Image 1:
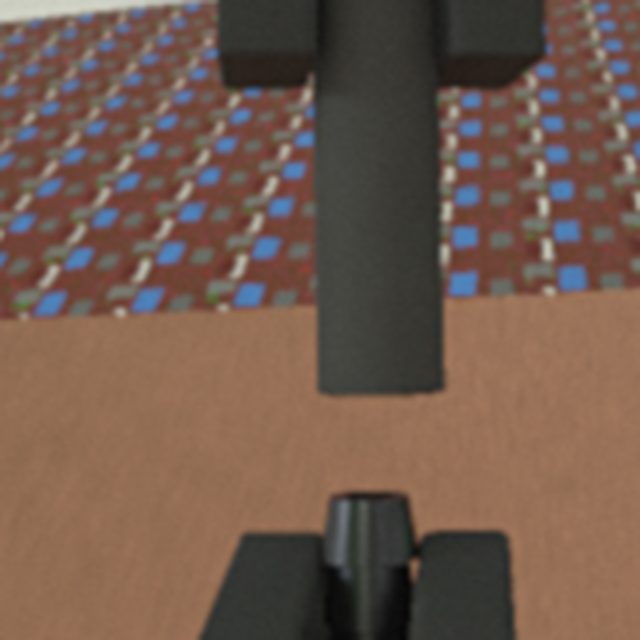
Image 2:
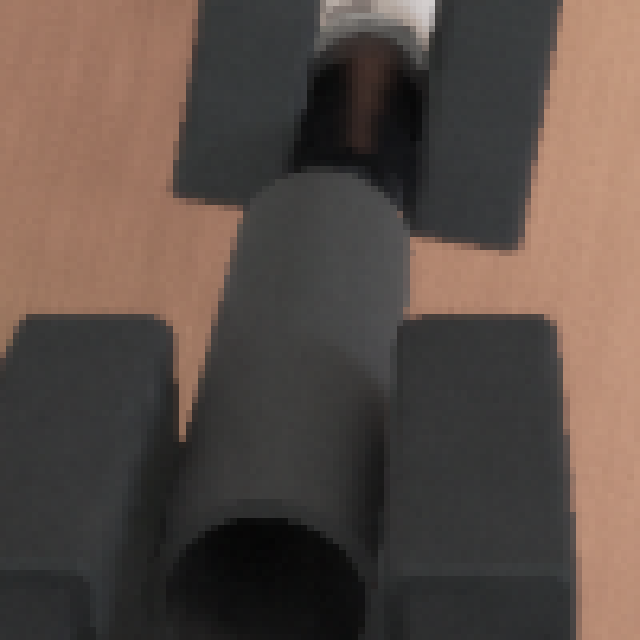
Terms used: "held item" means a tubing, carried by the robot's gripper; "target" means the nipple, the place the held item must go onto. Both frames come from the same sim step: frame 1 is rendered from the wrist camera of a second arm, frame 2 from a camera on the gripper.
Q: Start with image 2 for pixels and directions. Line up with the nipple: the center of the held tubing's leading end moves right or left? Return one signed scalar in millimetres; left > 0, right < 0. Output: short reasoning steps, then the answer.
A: Leading end at (322, 251), nipple at (350, 197)
Gap along the axis ≈ 11.5 mm
Pushed straight on, it lands at (331, 199)
Its miss has a component of 18.7 px left
Scale that way ≈ 11.8 px/mm
Offset = 18.7 / 11.8 = 1.6 mm
Answer: -1.6

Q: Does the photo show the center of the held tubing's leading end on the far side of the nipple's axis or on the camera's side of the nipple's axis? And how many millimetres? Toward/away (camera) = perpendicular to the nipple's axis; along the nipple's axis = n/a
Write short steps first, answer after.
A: Image 2: leading end at (322, 251), nipple at (350, 197)
Image 1: leading end at (381, 392), nipple at (369, 495)
Let g be the gap along the axis, d the offset away from image 2's camera, and s the offset to the right in image 2
s ≈ -1.6 mm
In image 2 it looks 4.5 mm out along the axis: 0.37 g + 0.93 d + 0.01 s = 4.5
In image 1 it looks 11.4 mm out along the axis: 0.99 g + 0.15 d + 0.01 s = 11.4
Solving: g = 11.5 mm, d = 0.3 mm
Answer: 0.3 mm to the far side
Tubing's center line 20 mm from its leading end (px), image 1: (378, 211)
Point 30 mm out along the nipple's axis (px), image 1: (363, 225)
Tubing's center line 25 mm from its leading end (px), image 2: (301, 387)
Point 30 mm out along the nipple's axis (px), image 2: (329, 347)
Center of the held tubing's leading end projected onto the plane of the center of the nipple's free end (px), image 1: (383, 495)

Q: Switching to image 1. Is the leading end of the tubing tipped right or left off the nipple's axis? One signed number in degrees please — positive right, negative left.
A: 0
